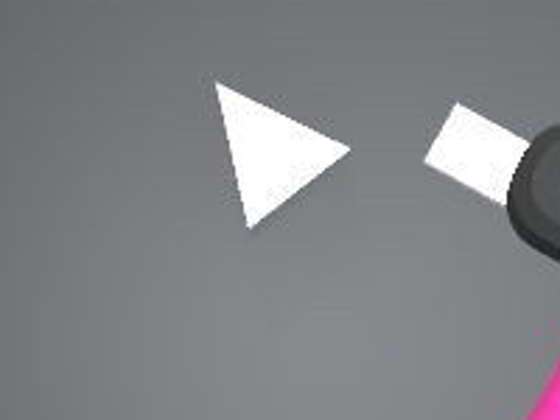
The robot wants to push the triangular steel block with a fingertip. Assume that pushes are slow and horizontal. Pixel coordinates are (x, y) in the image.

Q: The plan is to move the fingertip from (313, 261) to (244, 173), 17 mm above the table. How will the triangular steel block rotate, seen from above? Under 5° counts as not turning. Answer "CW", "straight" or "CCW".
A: CW
